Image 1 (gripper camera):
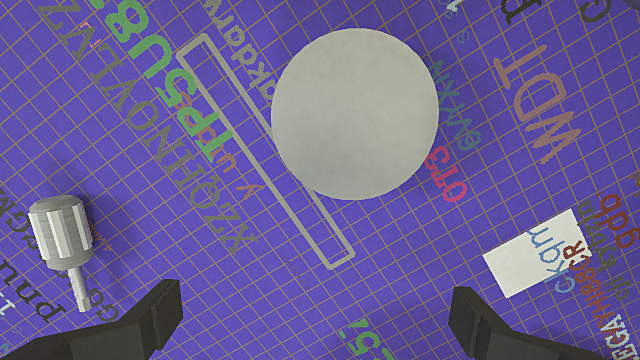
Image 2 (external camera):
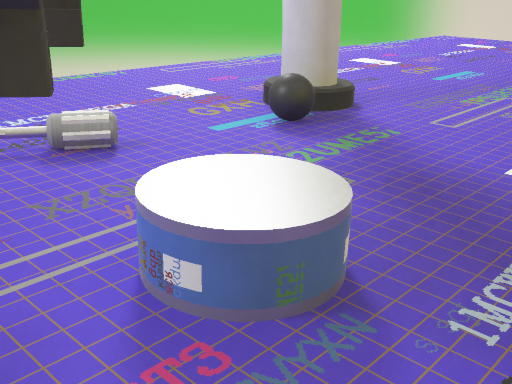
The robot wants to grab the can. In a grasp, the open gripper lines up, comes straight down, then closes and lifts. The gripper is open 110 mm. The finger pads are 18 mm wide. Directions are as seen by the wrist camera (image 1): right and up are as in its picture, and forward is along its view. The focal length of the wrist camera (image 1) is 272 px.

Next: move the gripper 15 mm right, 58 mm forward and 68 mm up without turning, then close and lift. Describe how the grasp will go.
It's held firmly, and lifts cleanly.

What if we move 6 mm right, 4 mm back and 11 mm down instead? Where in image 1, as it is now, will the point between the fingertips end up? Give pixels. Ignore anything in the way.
(330, 333)
